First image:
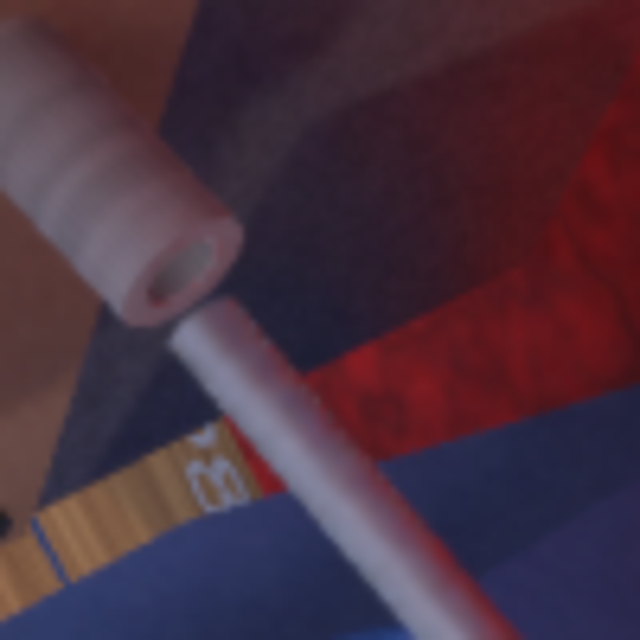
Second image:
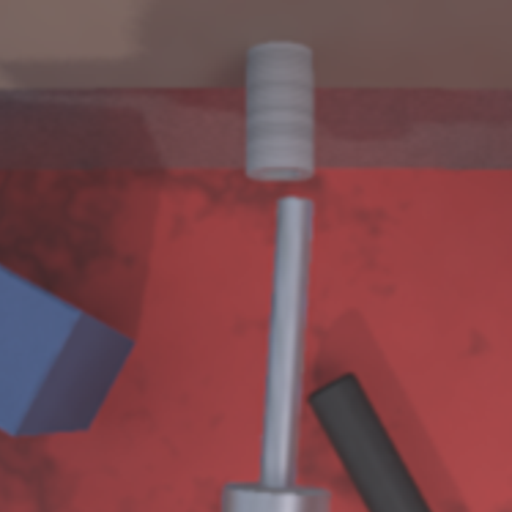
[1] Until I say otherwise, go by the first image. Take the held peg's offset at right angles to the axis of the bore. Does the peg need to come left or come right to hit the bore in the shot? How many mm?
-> Right, 1.1 mm

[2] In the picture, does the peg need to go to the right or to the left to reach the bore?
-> It needs to go to the right.

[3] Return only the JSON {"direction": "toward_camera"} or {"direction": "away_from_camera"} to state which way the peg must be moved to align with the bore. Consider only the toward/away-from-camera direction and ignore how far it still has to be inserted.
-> {"direction": "away_from_camera"}

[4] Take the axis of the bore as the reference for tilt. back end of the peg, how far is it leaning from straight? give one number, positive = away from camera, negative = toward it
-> +3°

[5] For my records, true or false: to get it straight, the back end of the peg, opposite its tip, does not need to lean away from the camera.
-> True

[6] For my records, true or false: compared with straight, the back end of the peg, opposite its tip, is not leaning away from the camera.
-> False

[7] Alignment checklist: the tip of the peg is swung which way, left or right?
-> right

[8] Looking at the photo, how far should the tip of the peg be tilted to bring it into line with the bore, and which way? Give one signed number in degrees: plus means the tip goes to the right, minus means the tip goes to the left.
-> -2°
